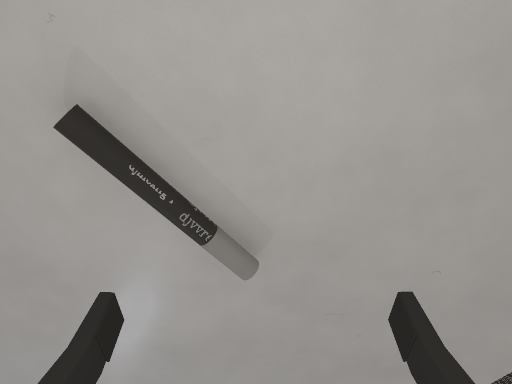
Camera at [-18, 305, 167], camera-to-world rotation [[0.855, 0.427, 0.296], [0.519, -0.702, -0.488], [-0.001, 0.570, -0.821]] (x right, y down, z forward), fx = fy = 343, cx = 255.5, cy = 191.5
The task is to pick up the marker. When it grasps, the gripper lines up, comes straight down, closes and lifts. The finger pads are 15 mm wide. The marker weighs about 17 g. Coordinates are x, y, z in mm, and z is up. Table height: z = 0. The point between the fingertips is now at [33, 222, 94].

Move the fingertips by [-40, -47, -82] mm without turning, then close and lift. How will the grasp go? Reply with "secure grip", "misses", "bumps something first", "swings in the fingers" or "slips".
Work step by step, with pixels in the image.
Open fingertips: [70, 205] and [232, 204]
Their height above the table: 13 mm
Way in: clear.
The fingers overlap it by 3 mm from their tips.
They meet a corner or a slope.
That's too steep for friction to hold.
Answer: slips

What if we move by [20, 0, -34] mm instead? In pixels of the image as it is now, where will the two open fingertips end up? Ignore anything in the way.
[190, 254] and [400, 254]

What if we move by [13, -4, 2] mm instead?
[151, 329] and [414, 328]
